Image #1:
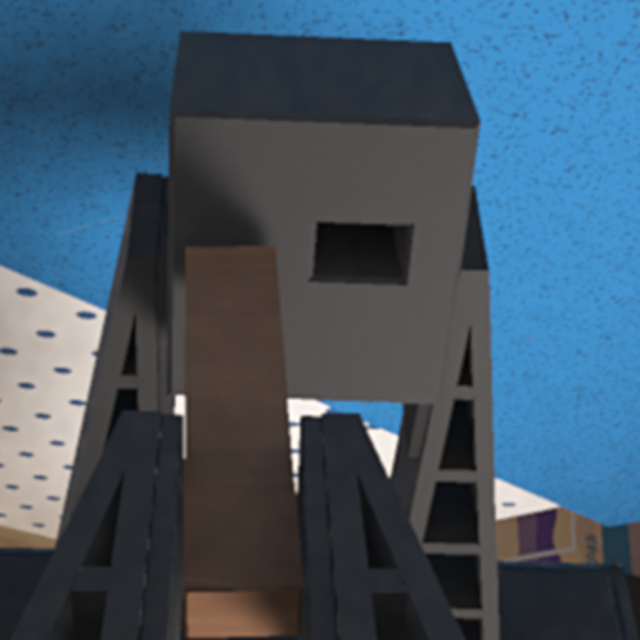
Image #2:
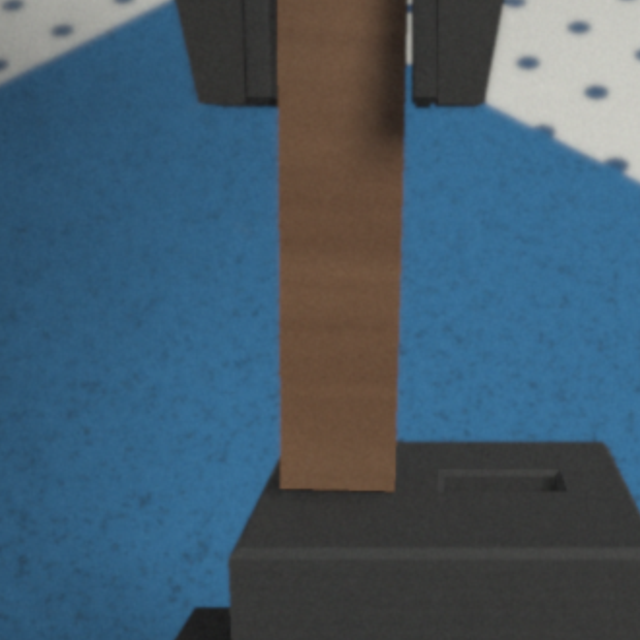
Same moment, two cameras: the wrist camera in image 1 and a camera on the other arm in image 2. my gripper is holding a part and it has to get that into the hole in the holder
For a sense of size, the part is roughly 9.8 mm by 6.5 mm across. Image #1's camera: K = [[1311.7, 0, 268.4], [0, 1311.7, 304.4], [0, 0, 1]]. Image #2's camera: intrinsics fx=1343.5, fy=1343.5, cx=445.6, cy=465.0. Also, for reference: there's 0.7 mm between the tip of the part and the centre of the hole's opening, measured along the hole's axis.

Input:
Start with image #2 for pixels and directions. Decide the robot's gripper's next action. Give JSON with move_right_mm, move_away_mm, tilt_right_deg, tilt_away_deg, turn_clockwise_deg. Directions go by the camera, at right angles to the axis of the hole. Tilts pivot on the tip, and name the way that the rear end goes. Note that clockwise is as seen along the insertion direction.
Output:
{"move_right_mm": 14.4, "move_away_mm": 1.9, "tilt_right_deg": -2, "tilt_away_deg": 8, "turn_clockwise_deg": 2}
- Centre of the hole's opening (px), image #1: [360, 252]
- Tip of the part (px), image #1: [230, 268]
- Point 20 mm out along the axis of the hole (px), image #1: [374, 351]
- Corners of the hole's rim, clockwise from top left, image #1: [316, 223], [409, 227], [403, 281], [312, 278]
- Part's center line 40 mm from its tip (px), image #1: [240, 546]
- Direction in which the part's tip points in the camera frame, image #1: [-0.05, -0.63, 0.78]
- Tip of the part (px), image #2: [339, 478]
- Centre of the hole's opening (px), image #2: [500, 480]
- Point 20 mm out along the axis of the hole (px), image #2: [503, 256]
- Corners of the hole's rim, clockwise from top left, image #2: [444, 470], [554, 470], [560, 490], [444, 490]
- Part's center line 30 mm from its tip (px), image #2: [343, 133]
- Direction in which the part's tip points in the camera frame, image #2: [-0.04, 0.93, 0.38]
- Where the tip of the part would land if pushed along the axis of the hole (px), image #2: [339, 486]
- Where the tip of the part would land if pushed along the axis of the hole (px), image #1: [230, 265]
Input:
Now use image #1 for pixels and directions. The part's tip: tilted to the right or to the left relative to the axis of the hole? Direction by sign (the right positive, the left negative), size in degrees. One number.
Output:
-1
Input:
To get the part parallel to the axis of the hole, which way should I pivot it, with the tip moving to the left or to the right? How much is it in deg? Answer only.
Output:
Right, 1 deg
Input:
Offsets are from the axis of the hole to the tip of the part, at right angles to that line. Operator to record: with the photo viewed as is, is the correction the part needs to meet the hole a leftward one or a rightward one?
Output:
Rightward
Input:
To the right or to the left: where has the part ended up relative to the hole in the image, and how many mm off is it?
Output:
To the left, 14.5 mm
